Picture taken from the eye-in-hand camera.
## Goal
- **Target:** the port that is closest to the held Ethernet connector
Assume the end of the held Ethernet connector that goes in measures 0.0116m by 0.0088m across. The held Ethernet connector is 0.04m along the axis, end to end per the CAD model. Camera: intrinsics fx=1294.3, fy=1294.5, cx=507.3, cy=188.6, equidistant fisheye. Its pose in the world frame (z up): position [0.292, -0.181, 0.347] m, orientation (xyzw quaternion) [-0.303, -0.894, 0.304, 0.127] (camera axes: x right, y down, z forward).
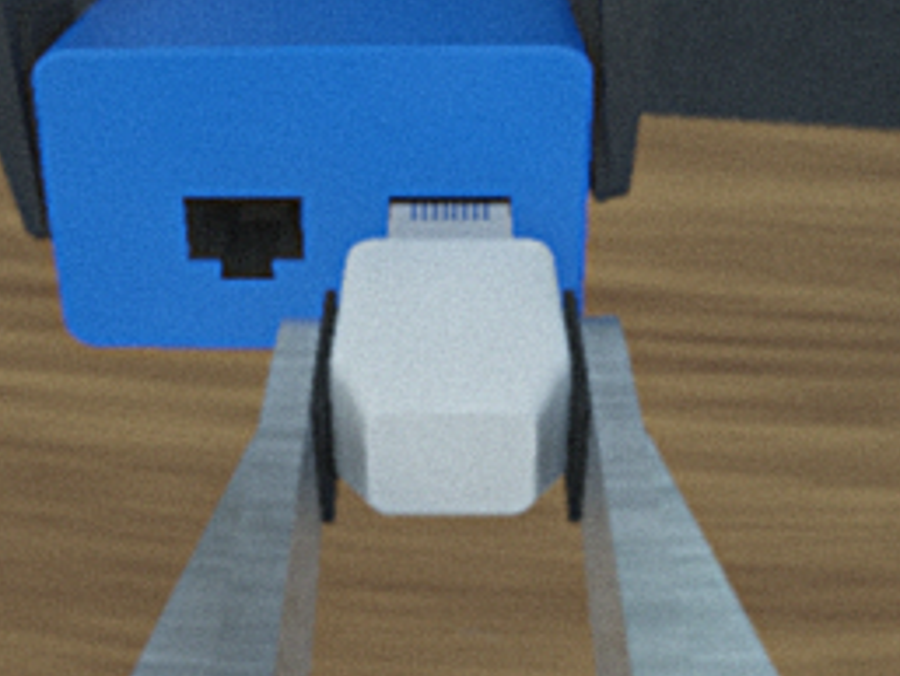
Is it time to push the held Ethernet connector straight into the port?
Yes. It's lined up and straight, so push it straight in.

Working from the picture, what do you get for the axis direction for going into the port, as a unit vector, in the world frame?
[-0.53, -0.70, -0.48]

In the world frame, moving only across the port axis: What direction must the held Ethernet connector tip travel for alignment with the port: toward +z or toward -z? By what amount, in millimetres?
0 mm

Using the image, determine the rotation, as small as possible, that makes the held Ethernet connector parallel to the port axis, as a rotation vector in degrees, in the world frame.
[0, 0, 0]

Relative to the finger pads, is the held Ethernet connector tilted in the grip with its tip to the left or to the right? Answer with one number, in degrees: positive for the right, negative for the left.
0

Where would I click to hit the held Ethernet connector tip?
(450, 234)

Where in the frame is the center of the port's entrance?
(450, 229)

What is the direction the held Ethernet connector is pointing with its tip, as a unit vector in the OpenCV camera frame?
[-0.04, -0.39, 0.92]

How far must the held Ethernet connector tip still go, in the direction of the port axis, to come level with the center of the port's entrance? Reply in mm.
1 mm

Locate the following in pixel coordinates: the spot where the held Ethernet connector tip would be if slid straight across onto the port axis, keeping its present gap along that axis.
(450, 234)

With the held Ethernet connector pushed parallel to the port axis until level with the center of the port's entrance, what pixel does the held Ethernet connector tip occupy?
(450, 229)

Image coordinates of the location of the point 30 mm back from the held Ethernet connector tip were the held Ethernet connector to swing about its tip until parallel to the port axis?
(450, 394)
